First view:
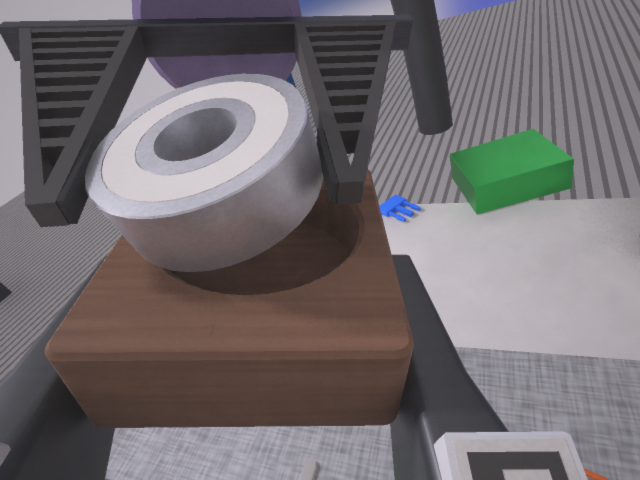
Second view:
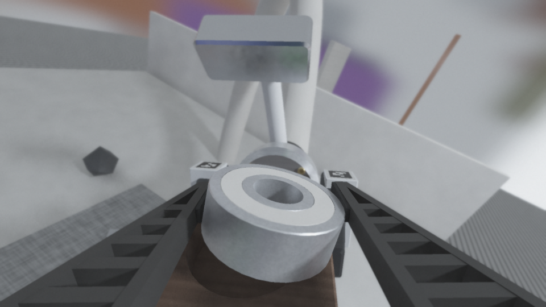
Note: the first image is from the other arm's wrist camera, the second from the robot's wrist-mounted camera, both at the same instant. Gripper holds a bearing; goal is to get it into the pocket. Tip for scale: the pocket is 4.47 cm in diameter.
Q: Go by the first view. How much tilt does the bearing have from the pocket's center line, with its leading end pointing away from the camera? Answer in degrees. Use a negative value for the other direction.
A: 10
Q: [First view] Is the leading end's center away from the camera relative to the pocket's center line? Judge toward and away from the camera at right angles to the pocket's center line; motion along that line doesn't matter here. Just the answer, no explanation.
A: Yes
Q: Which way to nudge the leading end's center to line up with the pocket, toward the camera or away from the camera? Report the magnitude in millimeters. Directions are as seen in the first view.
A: 4.0 mm toward
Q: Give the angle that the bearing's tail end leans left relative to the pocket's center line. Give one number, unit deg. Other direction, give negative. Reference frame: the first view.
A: 14
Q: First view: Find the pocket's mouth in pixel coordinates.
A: [260, 220]
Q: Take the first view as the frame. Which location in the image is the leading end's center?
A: [225, 189]
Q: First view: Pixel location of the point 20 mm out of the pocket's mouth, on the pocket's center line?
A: [251, 135]
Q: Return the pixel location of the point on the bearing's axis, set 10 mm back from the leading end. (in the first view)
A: [205, 153]
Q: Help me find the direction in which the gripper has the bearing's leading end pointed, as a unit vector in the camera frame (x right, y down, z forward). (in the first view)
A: [0.20, 0.63, 0.75]
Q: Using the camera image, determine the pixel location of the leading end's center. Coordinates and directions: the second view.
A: [268, 228]
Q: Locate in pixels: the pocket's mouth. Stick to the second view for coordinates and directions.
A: [249, 234]
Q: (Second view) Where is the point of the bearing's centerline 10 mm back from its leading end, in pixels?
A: [275, 203]
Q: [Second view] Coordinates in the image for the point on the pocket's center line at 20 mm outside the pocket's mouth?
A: [246, 191]
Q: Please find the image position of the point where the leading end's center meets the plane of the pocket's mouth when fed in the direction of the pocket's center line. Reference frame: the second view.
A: [268, 242]
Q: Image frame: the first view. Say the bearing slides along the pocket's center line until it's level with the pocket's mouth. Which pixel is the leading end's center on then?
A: [229, 215]
